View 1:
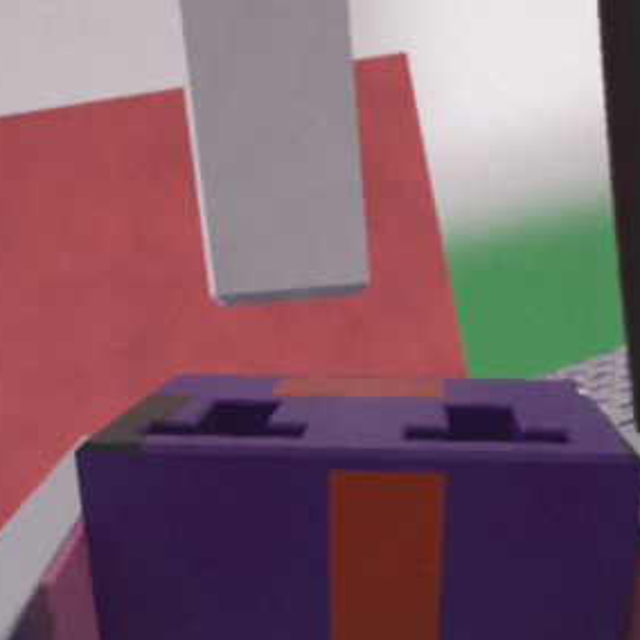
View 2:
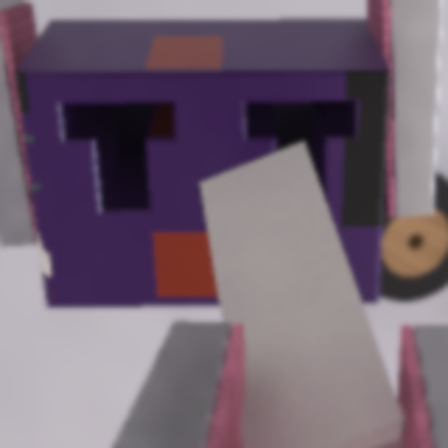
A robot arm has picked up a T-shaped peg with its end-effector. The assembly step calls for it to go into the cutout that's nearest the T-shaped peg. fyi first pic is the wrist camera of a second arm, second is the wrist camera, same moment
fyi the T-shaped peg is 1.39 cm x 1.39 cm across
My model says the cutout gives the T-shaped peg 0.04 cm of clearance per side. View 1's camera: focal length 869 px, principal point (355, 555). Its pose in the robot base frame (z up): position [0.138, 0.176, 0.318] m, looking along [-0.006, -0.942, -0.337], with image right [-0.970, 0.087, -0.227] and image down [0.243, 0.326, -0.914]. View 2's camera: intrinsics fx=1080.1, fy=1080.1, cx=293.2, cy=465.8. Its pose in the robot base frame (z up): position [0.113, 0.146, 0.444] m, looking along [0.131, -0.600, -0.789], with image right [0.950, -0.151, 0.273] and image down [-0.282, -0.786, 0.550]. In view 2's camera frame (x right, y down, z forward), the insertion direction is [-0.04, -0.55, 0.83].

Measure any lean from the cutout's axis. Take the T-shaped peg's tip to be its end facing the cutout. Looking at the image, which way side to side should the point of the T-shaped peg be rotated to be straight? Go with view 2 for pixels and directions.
Right
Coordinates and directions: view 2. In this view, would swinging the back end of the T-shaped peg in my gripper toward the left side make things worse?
No
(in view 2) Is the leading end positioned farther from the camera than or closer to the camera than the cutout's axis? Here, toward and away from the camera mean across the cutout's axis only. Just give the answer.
Farther
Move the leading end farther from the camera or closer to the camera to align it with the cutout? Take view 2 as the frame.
Closer
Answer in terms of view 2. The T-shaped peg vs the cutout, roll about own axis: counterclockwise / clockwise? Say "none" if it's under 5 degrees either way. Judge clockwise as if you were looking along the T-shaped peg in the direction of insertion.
Counterclockwise
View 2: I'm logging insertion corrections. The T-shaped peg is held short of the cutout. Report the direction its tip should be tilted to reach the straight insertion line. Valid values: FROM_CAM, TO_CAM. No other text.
FROM_CAM
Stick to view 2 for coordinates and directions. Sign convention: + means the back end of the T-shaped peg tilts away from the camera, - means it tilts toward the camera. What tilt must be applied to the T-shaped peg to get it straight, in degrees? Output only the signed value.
-6
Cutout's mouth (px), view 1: (233, 416)
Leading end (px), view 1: (280, 301)
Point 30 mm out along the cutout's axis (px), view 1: (215, 67)
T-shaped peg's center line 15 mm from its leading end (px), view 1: (262, 130)
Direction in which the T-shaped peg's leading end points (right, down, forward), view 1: [0.08, 0.95, 0.28]
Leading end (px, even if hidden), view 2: (269, 206)
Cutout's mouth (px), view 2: (300, 157)
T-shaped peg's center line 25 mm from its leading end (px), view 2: (296, 304)
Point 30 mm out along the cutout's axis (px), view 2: (313, 241)
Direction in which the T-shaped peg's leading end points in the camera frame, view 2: [-0.14, -0.63, 0.77]
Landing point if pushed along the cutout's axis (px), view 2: (267, 179)
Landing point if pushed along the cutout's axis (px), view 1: (283, 410)
